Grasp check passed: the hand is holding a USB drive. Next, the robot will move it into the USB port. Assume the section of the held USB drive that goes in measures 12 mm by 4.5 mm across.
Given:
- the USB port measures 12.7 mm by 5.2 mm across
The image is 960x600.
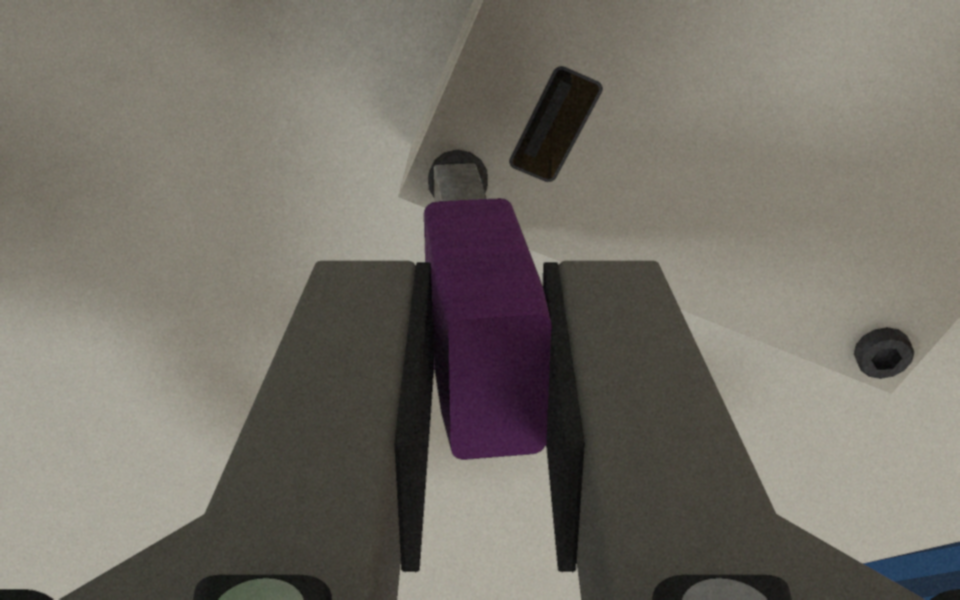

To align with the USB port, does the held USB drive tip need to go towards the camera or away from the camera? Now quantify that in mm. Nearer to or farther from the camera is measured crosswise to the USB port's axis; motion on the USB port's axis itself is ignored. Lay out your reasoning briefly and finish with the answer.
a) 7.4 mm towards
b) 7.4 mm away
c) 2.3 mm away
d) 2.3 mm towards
Tip at (455, 215), USB port at (554, 126)
Gap along the axis ≈ 8.4 mm
Pushed straight in, it lands at (460, 179)
Its miss has a component of 59.2 px away from the camera
Scale that way ≈ 7.98 px/mm
Offset = 59.2 / 7.98 = 7.4 mm
Final answer: a
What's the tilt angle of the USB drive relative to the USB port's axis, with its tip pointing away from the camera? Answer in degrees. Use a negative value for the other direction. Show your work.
If it were straight, the USB drive would be seen about 30° from end-on
It's seen about 25° from end-on
Its tail end leans 30 - 25 = 5° towards the camera, so its tip points away from the camera
Final answer: 5
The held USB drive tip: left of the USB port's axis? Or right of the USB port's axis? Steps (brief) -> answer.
Tip at (455, 215), USB port at (554, 126)
Gap along the axis ≈ 8.4 mm
Pushed straight in, it lands at (460, 179)
Its miss has a component of 90.1 px left
Scale that way ≈ 8.76 px/mm
Offset = 90.1 / 8.76 = 10.3 mm
Final answer: left
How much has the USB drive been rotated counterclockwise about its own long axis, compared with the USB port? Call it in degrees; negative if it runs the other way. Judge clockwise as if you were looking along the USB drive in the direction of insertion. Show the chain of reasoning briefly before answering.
Across its tip, its midline runs from (435, 216) to (475, 213)
Matched to the USB port, that would run from (436, 208) to (474, 221)
So it's rolled about 23° counterclockwise
Final answer: 23
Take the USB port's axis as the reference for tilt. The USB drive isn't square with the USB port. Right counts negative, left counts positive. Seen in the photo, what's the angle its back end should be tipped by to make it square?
10°
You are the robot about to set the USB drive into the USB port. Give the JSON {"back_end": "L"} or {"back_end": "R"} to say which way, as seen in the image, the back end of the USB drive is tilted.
{"back_end": "R"}
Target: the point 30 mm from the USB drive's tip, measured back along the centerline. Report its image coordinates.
(493, 363)
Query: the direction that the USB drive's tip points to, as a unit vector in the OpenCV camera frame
[-0.13, -0.49, 0.87]
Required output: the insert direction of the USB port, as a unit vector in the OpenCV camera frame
[0.05, -0.56, 0.82]
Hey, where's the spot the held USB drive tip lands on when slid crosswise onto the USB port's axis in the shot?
(555, 159)
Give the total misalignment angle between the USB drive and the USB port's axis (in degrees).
11°
